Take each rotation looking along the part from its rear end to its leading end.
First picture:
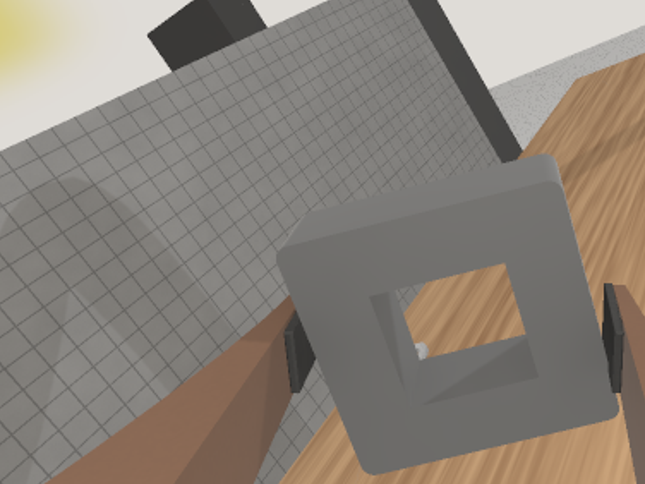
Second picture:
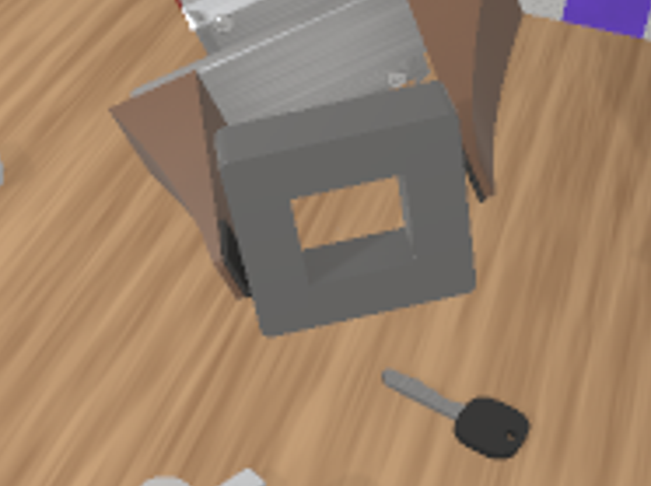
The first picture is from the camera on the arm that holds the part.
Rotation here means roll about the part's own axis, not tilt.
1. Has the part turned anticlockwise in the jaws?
Yes
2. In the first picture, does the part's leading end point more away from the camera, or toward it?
Away
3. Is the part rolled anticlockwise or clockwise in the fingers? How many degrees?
14° anticlockwise
